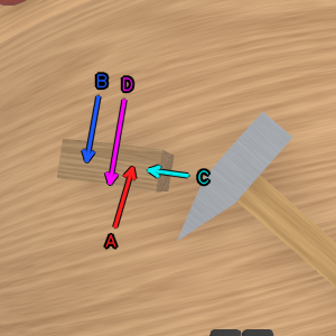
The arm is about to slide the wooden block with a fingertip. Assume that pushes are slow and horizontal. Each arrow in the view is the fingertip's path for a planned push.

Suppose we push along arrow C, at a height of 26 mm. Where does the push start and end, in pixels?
From (187, 175) to (149, 170)

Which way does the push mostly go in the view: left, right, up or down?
left

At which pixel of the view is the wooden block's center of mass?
(116, 165)

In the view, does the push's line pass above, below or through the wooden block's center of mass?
Through it

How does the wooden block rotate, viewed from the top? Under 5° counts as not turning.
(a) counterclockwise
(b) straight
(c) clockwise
b
